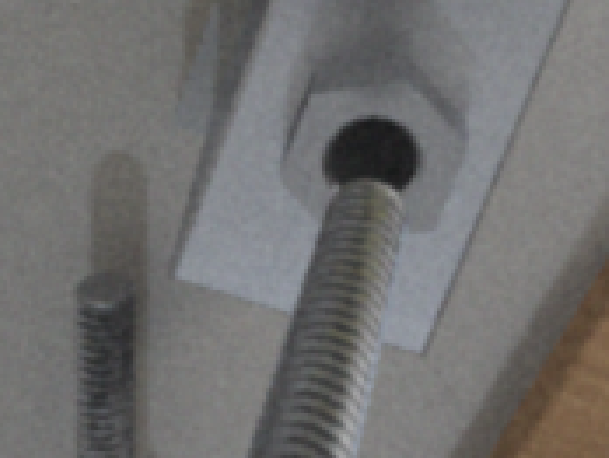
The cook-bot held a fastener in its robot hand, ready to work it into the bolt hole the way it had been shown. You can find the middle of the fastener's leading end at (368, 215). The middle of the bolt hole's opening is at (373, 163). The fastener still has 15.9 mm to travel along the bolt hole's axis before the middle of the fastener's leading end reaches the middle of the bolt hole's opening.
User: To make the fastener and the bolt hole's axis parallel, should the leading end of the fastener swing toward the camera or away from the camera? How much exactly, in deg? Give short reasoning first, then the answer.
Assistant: If it were straight, the fastener would be seen about 30° from end-on
It's seen about 34° from end-on
Its tail end leans 34 - 30 = 4° away from the camera, so its leading end points toward the camera
Final answer: Away, 4°
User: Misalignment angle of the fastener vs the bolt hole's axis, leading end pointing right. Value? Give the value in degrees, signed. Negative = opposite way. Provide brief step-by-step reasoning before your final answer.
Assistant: Leading end at (368, 215)
30 mm back along its center line: (305, 443)
If it were straight, that would be at (355, 427)
The difference has a component of 48.7 px left
At about 13.34 px/mm, that's 48.7 / 13.34 = 3.7 mm
Its tail end leans asin(3.7 / 30) = 7° that way, so its leading end points right
Final answer: 7
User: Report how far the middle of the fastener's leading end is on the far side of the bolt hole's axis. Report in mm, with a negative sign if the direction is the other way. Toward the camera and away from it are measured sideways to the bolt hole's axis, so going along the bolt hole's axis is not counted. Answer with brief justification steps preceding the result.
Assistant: Leading end at (368, 215), bolt hole at (373, 163)
Gap along the axis ≈ 15.9 mm
Pushed straight in, it lands at (373, 132)
Its miss has a component of 30.4 px toward the camera
Scale that way ≈ 8.97 px/mm
Offset = 30.4 / 8.97 = 3.4 mm
Final answer: -3.4
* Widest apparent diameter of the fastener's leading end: 82 px
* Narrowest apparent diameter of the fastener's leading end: 72 px
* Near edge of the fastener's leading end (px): (370, 178)
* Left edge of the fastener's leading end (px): (327, 210)
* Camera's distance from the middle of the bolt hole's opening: 17.8 cm
